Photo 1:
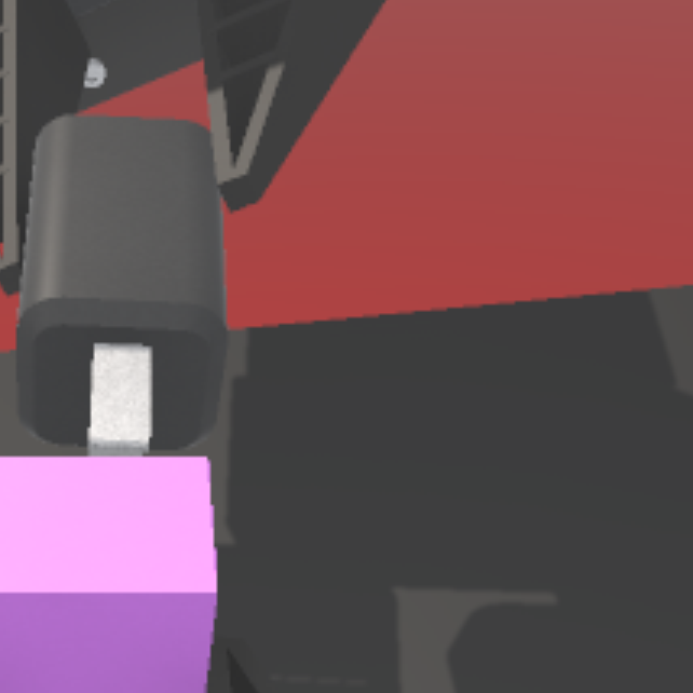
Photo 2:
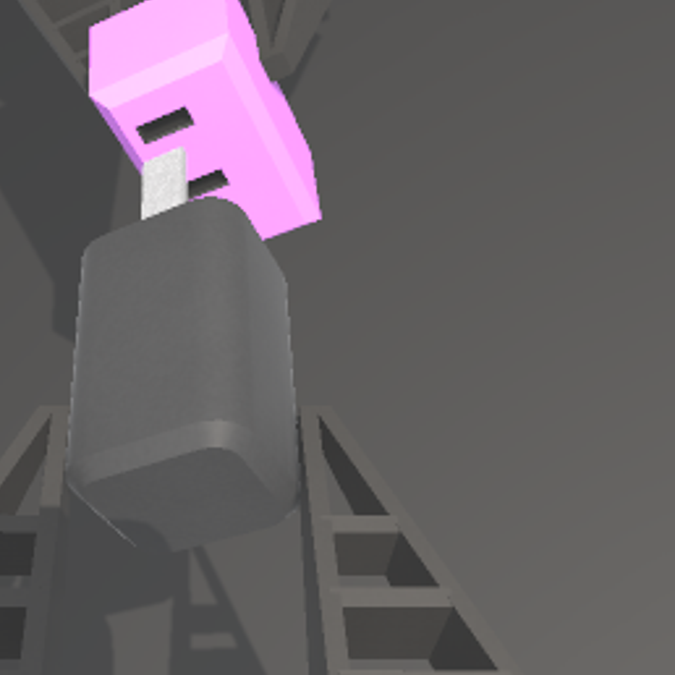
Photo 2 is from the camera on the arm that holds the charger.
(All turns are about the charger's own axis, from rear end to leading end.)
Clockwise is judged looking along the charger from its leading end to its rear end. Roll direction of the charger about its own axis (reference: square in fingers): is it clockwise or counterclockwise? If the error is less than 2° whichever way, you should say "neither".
Clockwise

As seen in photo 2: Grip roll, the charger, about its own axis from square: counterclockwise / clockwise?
Counterclockwise
